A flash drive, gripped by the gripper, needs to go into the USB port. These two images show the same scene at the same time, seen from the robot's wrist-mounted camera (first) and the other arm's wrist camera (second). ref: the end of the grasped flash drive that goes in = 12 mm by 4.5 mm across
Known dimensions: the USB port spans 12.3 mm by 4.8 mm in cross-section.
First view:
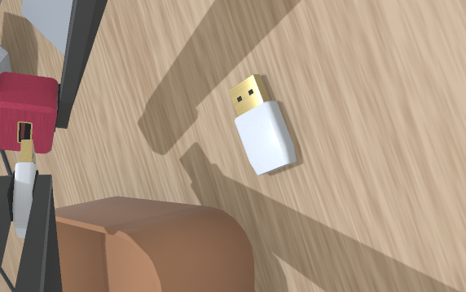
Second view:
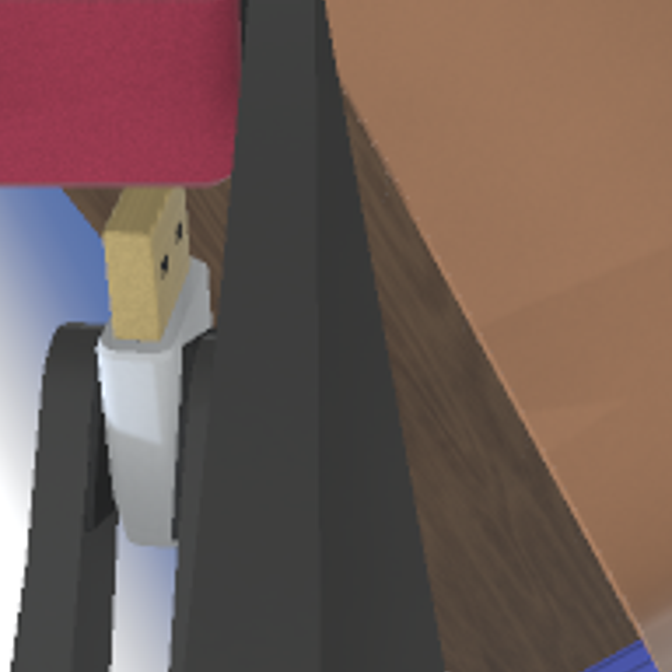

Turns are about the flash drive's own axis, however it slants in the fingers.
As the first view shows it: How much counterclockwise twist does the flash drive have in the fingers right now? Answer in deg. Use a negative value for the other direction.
0

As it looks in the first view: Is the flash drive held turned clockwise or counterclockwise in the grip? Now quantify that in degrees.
0 degrees
